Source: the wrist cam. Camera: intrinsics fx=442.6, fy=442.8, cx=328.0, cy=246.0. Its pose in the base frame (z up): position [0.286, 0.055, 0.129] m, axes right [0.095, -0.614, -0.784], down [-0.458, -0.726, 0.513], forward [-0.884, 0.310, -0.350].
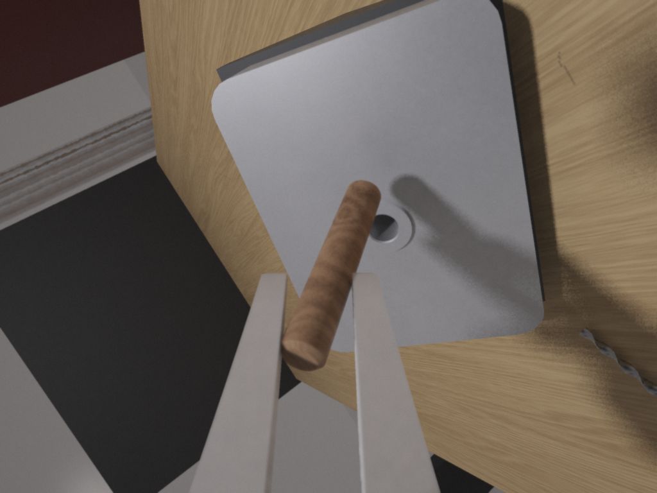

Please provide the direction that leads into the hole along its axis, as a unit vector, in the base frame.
[-0.46, 0.52, -0.72]
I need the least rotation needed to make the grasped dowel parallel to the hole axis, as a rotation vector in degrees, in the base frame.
[2, 10, 6]
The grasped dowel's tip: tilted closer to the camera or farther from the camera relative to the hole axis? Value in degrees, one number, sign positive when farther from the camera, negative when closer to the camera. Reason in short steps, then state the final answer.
Tip at (364, 192)
50 mm back along its center line: (316, 318)
If it were straight, that would be at (332, 292)
The difference has a component of 33.2 px farther from the camera
At about 3.28 px/mm, that's 33.2 / 3.28 = 10.1 mm
Its tail end leans asin(10.1 / 50) = 12° that way, so its tip points closer to the camera
=> -12
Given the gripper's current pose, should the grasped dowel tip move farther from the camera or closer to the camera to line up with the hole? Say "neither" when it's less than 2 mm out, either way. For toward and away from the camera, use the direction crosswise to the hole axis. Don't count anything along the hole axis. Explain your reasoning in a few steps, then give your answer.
Tip at (364, 192), hole at (382, 228)
Gap along the axis ≈ 15.6 mm
Pushed straight in, it lands at (371, 172)
Its miss has a component of 52.2 px closer to the camera
Scale that way ≈ 2.53 px/mm
Offset = 52.2 / 2.53 = 20.6 mm
=> Farther
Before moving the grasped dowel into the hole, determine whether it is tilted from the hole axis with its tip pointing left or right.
Right
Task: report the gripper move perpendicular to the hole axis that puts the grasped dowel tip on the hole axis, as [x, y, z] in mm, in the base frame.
[-17.9, -13.5, 1.6]
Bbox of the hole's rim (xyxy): [367, 215, 398, 242]
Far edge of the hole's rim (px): (379, 241)
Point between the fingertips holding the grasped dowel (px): (319, 277)
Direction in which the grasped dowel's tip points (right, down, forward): [0.28, -0.68, 0.68]
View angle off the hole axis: 31°
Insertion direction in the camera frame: [0.21, -0.54, 0.82]
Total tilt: 12°
